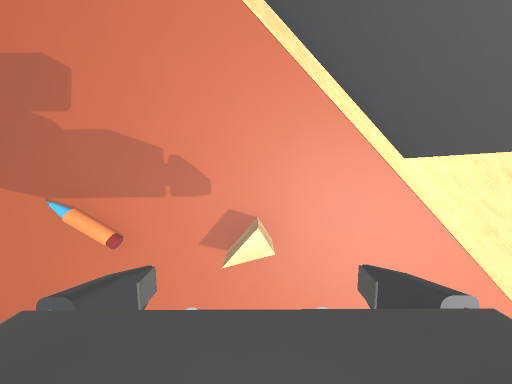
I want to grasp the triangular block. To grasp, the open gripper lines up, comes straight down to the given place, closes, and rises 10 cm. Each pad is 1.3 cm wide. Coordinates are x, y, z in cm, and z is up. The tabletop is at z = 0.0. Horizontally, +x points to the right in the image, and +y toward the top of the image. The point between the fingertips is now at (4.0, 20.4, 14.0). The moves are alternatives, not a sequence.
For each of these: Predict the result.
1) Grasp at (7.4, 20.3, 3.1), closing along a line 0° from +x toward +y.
A finger catches its edge, and pushes it aside.
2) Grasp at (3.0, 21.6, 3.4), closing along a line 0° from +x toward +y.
The fingers miss it, and close on air.
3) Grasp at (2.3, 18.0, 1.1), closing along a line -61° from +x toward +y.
It's held firmly, and lifts cleanly.
